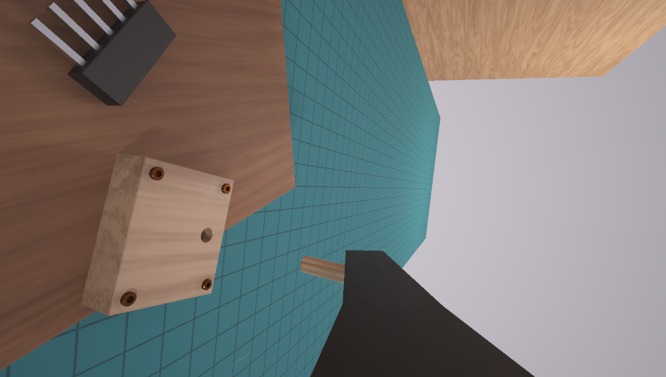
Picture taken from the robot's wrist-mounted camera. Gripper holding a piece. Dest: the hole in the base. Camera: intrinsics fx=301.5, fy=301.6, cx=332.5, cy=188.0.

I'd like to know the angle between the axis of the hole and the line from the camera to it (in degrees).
46 deg
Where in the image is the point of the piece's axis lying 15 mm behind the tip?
(335, 271)
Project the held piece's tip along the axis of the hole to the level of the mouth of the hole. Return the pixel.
(203, 239)
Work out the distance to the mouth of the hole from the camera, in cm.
16.3 cm
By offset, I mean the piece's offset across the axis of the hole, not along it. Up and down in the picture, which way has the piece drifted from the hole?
Down
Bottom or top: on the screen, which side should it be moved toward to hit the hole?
top
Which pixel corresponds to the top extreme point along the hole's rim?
(209, 227)
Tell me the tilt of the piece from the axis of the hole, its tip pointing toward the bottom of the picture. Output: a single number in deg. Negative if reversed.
0
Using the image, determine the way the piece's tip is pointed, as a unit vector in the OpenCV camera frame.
[-0.91, -0.12, 0.40]
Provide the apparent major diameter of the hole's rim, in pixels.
15 px
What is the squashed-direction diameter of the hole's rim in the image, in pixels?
11 px
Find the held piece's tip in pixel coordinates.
(302, 263)
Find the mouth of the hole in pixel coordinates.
(207, 235)
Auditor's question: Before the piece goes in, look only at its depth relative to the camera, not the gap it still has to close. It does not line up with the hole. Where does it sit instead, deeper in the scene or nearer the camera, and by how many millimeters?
Nearer the camera, 1.6 mm
